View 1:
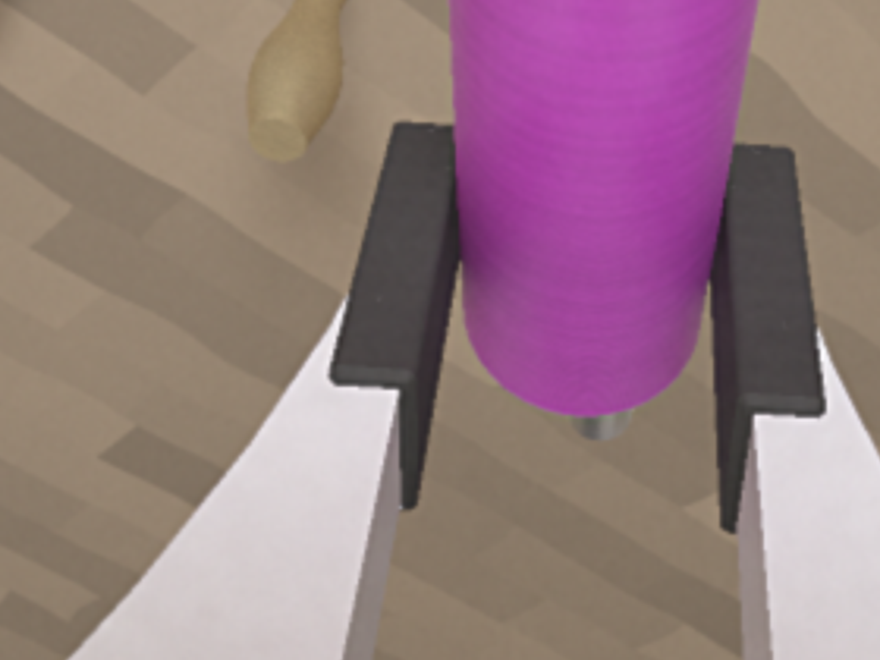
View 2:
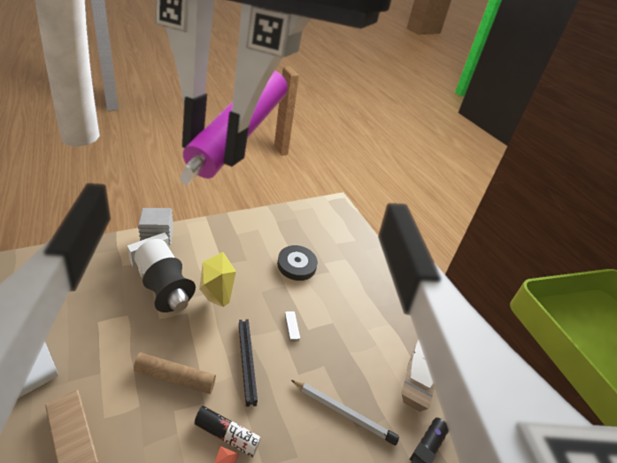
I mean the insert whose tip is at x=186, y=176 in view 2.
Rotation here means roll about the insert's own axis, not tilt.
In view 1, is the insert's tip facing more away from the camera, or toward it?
away
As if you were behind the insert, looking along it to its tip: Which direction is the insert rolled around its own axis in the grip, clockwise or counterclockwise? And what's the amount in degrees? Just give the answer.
counterclockwise, 25°
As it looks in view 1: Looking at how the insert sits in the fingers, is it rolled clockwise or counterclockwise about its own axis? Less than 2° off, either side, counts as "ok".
counterclockwise
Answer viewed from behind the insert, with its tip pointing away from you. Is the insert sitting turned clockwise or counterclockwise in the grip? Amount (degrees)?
counterclockwise, 25°
